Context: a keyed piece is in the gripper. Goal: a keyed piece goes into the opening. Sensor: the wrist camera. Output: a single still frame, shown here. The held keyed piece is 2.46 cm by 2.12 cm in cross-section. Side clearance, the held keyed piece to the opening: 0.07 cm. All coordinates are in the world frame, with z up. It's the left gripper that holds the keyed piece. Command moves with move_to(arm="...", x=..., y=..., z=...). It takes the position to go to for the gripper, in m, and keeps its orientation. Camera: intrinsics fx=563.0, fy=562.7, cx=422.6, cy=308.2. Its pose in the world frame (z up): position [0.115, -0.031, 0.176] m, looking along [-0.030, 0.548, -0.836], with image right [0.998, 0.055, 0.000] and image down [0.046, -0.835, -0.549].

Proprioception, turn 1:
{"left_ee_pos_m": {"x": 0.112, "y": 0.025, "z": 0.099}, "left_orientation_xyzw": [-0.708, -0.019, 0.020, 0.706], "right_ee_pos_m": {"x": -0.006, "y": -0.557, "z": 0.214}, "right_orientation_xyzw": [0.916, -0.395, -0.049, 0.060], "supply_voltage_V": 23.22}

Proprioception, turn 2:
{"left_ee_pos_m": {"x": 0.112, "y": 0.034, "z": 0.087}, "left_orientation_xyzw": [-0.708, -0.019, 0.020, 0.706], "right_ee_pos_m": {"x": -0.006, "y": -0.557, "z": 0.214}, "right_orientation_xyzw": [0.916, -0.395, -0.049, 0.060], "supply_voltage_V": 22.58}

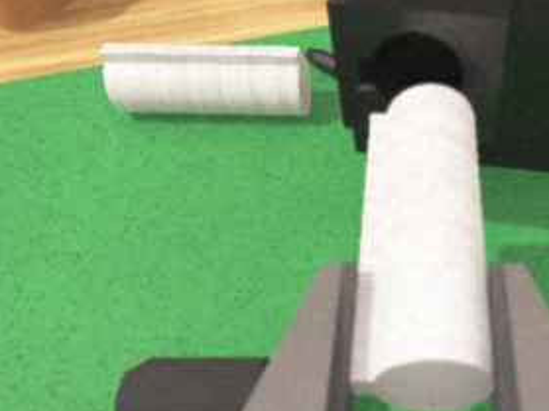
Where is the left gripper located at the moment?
{"x": 0.112, "y": 0.034, "z": 0.087}

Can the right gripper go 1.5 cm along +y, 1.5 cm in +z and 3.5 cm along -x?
move_to(arm="right", x=-0.041, y=-0.542, z=0.229)

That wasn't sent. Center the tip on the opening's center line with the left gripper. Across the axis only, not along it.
move_to(arm="left", x=0.107, y=0.034, z=0.092)

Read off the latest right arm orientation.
[0.916, -0.395, -0.049, 0.060]
